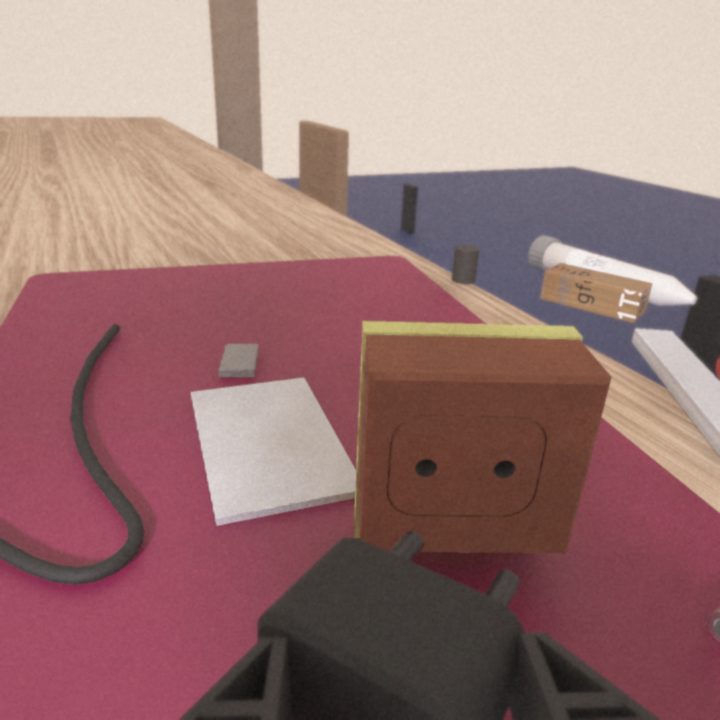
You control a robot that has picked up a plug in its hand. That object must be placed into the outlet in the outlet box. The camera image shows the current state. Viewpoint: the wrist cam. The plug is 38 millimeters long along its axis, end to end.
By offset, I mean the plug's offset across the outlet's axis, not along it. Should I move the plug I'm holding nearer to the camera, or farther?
I should move it farther.

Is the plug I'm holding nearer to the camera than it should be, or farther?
It's nearer than it should be.

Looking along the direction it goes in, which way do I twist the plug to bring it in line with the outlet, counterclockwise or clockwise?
Twist it 2° clockwise.

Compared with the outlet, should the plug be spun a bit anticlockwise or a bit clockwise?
clockwise

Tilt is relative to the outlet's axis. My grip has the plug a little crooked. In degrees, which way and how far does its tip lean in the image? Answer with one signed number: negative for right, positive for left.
-31°

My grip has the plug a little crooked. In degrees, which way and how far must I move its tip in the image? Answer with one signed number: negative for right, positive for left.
31°

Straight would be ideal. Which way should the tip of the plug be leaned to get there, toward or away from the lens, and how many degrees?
Toward the lens, 15°

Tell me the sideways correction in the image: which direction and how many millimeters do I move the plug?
Right, 5.9 mm

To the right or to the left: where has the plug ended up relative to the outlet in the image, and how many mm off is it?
To the left, 5.9 mm
